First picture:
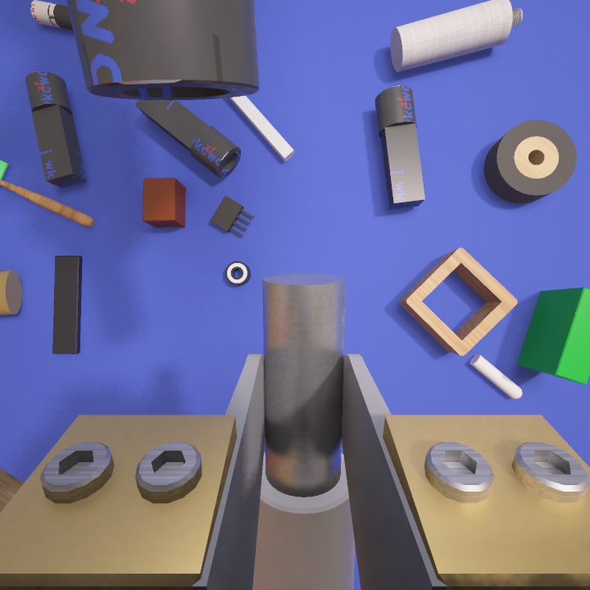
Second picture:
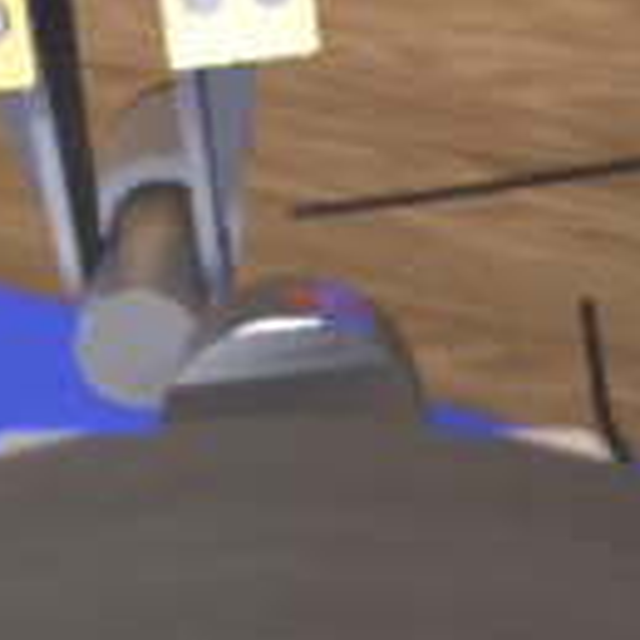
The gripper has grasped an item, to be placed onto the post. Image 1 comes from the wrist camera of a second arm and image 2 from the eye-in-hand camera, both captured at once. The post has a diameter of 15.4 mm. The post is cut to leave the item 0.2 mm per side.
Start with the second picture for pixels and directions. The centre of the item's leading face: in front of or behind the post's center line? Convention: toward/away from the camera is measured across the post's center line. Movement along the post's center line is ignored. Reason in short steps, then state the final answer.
The second picture: leading end at (295, 396), post at (139, 350)
The first picture: leading end at (178, 93), post at (303, 278)
Let g be the gap along the axis, d the offset away from the second picture's camera, and s the offset to the right in the second picture
s ≈ 17.4 mm
In the second picture it looks 1.4 mm out along the axis: 0.43 g + 0.9 d - 0.09 s = 1.4
In the first picture it looks 28.4 mm out along the axis: 0.99 g + 0.14 d + 0.03 s = 28.4
Solving: g = 29.7 mm, d = -10.9 mm
So: In front

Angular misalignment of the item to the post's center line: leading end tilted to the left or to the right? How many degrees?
Right, 1°

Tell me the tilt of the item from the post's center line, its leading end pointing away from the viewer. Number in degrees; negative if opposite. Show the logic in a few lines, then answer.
Leading end at (295, 396)
10 mm back along its center line: (295, 420)
If it were straight, that would be at (294, 443)
The difference has a component of 21.4 px toward the viewer
At about 9.35 px/mm, that's 21.4 / 9.35 = 2.3 mm
Its tail end leans asin(2.3 / 10) = 13° that way, so its leading end points away from the viewer
So: 13

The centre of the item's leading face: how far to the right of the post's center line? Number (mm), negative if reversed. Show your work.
Leading end at (295, 396), post at (139, 350)
Gap along the axis ≈ 29.6 mm
Pushed straight on, it lands at (295, 281)
Its miss has a component of 147.9 px to the right
Scale that way ≈ 8.49 px/mm
Offset = 147.9 / 8.49 = 17.4 mm
So: 17.4
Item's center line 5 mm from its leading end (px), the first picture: (172, 54)
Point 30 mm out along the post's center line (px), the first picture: (304, 104)
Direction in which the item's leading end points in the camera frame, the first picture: [0.03, 0.91, 0.40]
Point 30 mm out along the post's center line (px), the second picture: (113, 474)
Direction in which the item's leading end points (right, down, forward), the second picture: [0.00, -0.20, 0.98]
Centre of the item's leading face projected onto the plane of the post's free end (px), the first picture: (188, 283)
